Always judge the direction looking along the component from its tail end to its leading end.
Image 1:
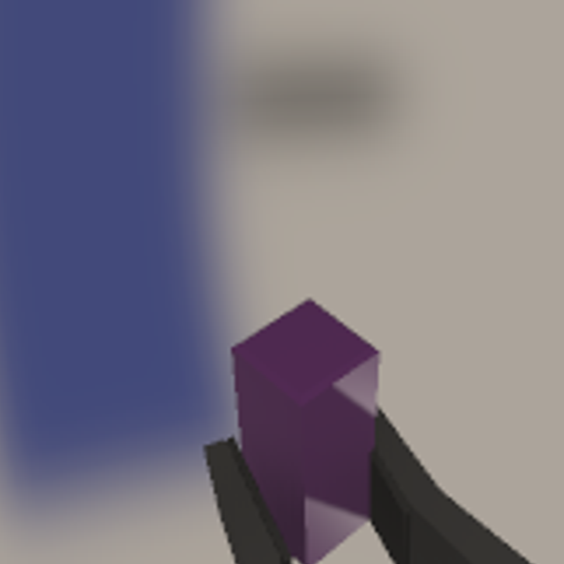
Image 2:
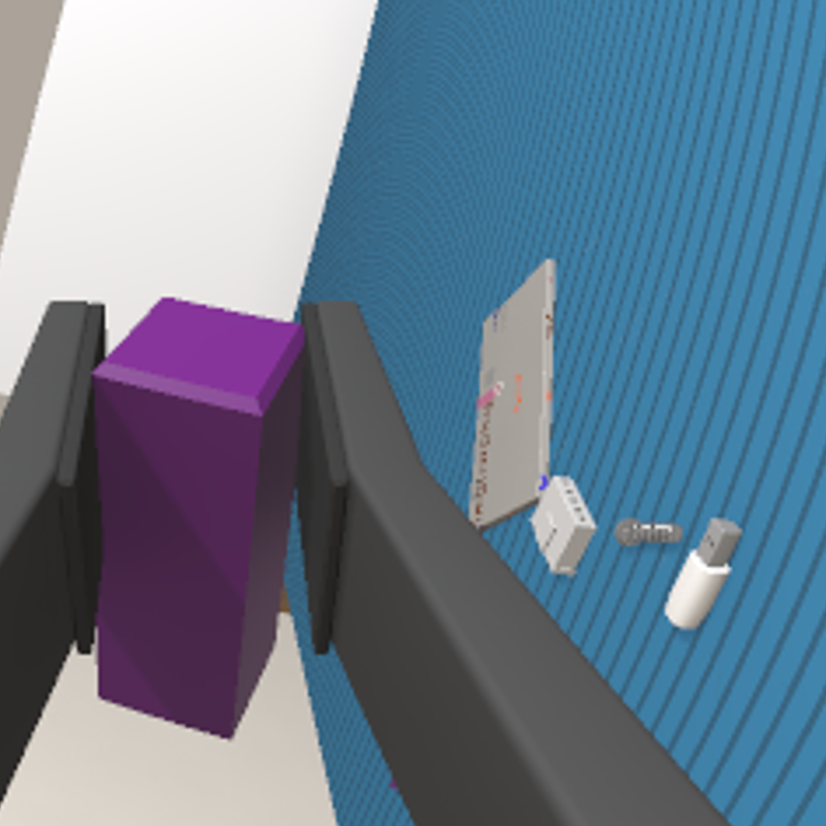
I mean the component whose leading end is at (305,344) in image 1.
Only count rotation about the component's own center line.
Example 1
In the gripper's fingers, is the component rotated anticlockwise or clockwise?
clockwise
